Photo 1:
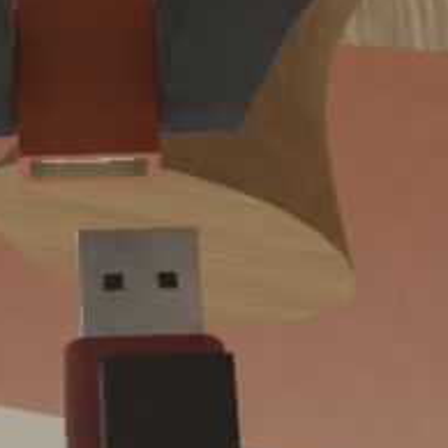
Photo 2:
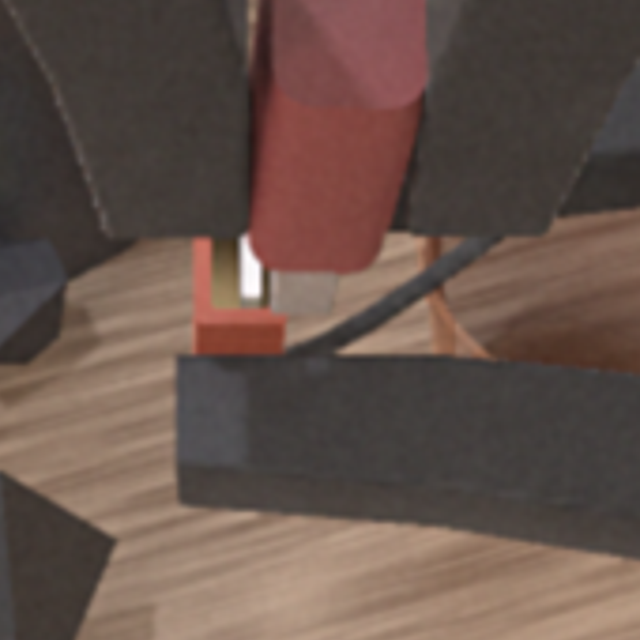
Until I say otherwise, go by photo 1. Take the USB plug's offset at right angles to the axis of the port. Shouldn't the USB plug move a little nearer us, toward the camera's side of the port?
No
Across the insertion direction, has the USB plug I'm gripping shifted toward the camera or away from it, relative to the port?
It has shifted toward the camera.
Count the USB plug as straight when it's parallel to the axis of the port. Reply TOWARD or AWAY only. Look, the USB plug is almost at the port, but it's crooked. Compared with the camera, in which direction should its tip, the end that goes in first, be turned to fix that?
TOWARD
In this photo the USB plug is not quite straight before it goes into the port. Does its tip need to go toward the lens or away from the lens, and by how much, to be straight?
Toward the lens, 2°
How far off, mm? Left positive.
-4.7 mm
